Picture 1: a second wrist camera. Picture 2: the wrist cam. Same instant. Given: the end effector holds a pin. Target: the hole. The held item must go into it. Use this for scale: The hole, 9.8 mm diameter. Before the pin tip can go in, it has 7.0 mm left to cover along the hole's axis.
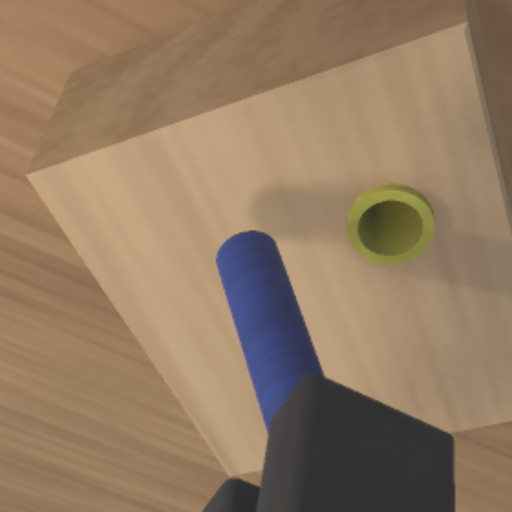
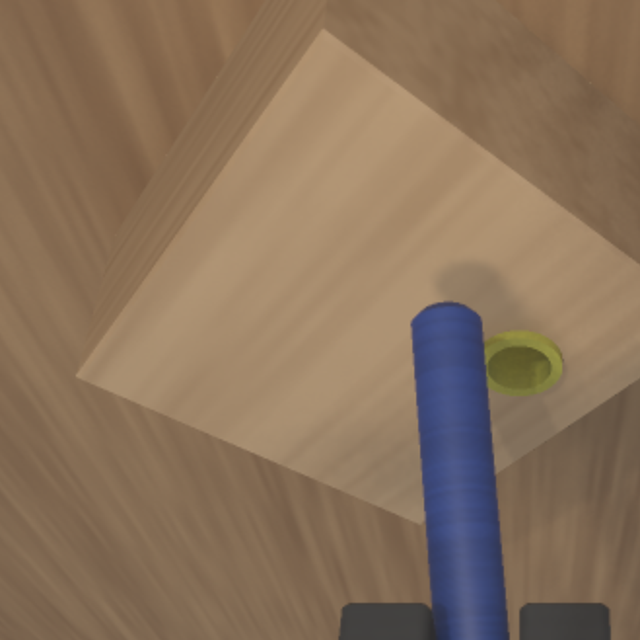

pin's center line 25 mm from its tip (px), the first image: [286, 374]

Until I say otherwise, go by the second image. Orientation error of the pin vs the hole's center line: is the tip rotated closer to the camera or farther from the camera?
closer

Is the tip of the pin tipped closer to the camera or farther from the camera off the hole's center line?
closer
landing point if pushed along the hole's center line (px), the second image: [447, 274]

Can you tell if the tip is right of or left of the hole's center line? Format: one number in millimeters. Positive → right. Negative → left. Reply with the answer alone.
-11
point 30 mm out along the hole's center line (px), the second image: [519, 538]
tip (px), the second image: [445, 313]
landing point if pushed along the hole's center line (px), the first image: [250, 222]
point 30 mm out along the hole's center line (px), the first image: [388, 367]
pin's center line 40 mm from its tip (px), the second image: [469, 614]
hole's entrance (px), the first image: [390, 228]

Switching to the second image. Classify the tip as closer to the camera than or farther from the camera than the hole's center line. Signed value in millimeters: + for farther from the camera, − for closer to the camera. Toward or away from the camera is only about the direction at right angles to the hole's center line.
-18

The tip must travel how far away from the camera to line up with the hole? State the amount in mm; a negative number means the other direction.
18
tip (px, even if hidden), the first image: [245, 250]
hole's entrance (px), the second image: [519, 368]

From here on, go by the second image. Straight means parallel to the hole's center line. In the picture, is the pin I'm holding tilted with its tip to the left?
Yes

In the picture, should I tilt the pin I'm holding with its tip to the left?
No

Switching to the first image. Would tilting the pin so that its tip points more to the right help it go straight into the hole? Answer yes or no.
yes

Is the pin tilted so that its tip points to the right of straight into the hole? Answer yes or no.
no
